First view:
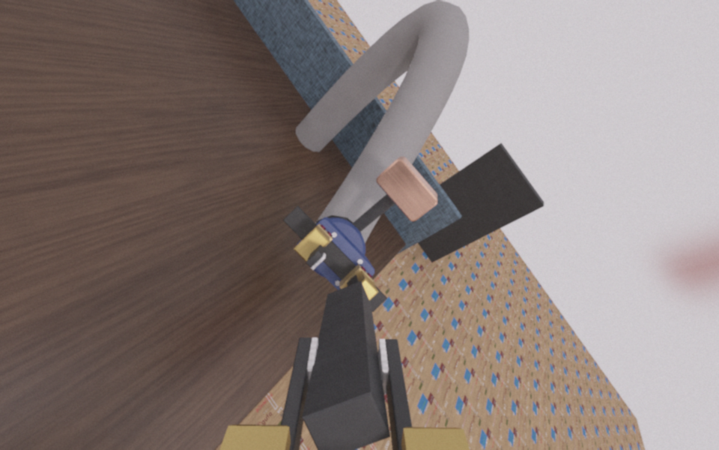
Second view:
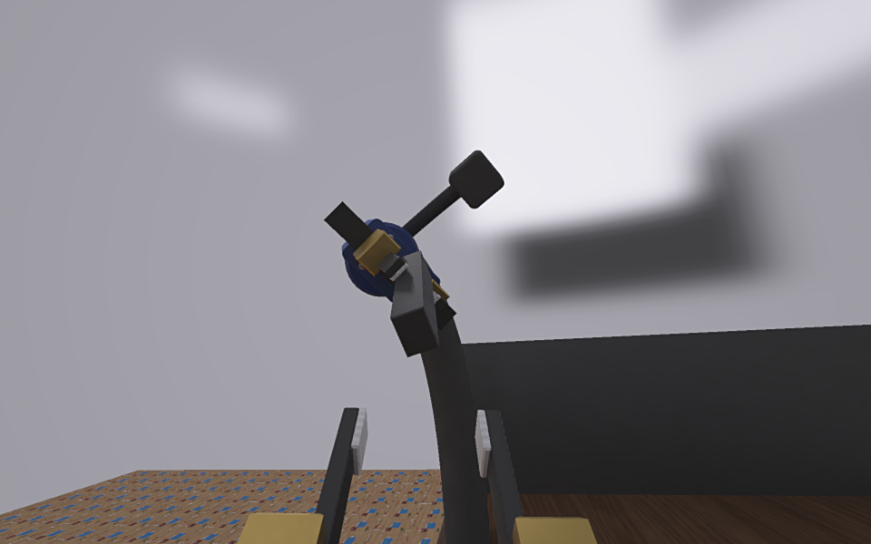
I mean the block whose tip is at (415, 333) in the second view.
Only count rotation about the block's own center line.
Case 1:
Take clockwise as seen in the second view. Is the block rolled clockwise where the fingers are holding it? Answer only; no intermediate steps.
Yes
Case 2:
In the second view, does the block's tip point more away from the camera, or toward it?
Toward
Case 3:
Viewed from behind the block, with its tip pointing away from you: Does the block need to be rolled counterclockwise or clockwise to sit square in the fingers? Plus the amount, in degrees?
Clockwise, 23.4°
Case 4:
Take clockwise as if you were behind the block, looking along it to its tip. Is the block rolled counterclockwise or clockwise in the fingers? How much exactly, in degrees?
Counterclockwise, 23.4°
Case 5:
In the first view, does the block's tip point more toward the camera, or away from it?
Away
